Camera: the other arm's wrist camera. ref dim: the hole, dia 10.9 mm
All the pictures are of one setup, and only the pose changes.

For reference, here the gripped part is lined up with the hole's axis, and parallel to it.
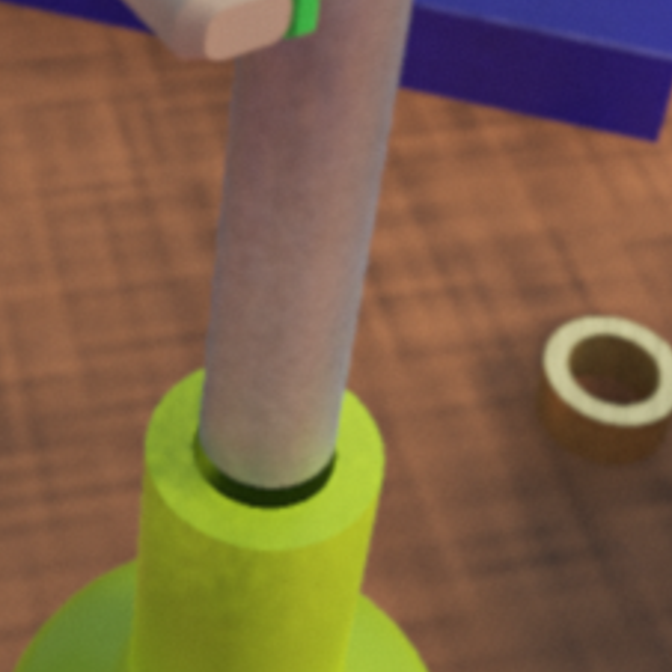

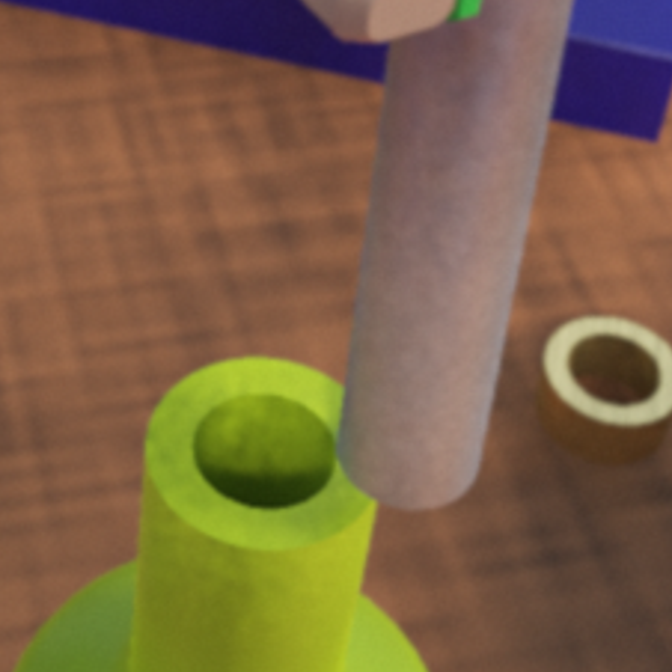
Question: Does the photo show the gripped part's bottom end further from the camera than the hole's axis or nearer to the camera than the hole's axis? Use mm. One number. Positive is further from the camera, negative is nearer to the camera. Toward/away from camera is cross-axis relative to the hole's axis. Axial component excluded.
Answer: -2.2
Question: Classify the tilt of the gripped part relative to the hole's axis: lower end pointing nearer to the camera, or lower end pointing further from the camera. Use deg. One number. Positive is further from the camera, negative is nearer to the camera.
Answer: -2
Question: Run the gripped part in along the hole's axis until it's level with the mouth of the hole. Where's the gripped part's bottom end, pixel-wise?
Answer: [397, 499]

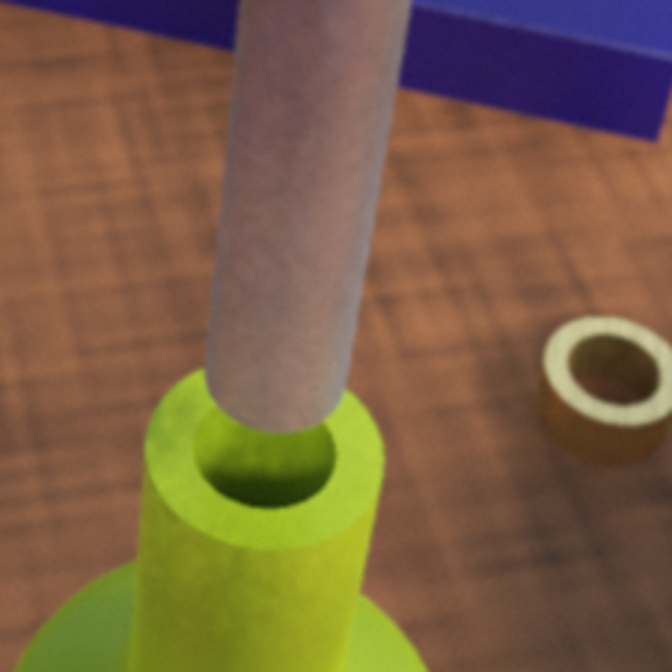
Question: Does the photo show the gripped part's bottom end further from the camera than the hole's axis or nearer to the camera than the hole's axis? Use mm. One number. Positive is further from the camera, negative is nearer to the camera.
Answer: 0.0
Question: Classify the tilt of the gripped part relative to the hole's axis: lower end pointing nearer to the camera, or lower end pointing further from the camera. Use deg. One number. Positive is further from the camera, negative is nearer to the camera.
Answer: 0
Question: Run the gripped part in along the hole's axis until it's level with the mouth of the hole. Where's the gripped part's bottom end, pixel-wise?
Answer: [264, 450]

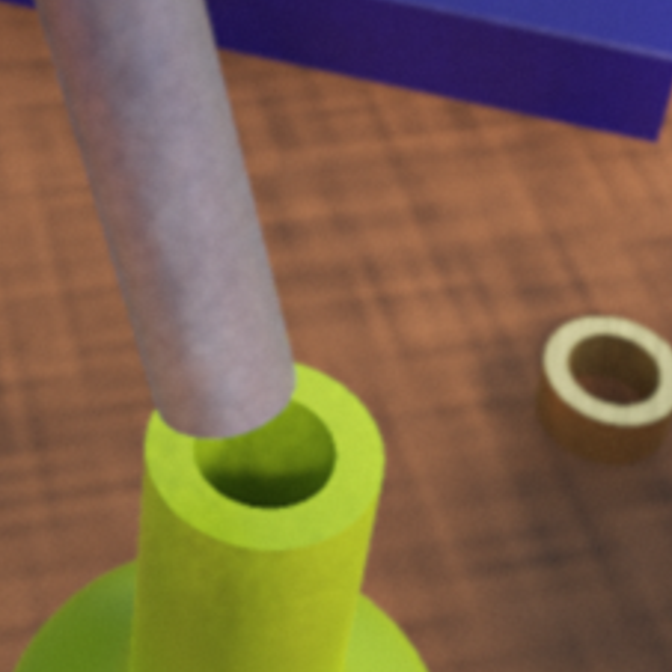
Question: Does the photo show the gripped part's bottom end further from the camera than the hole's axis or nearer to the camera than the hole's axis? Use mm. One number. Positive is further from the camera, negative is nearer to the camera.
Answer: -2.4
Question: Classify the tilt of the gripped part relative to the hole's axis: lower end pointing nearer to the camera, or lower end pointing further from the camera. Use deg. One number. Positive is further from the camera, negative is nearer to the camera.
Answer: -9
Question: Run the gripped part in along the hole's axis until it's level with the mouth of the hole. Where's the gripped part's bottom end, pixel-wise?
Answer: [216, 470]

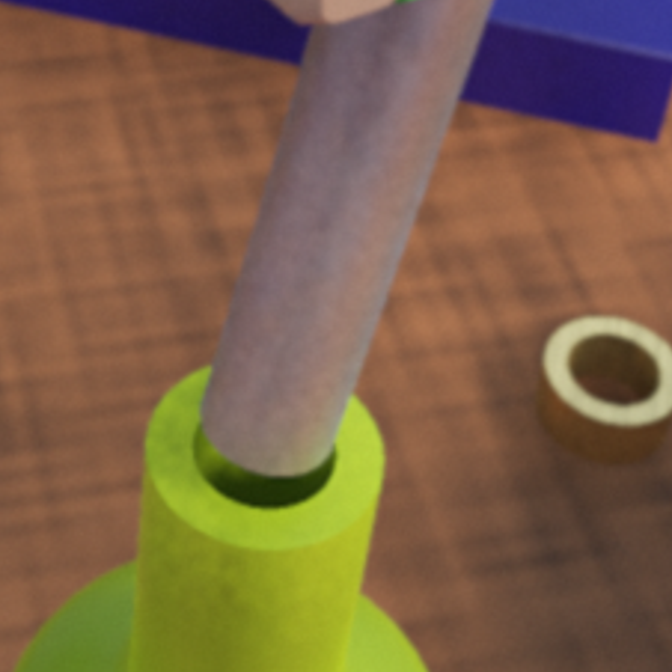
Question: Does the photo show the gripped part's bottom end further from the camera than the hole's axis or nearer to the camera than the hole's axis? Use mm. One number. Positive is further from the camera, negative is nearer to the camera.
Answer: +0.1
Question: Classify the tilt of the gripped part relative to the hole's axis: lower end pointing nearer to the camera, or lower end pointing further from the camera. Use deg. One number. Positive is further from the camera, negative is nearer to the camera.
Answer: -6
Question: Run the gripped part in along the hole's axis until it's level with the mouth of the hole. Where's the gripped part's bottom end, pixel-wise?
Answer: [263, 448]
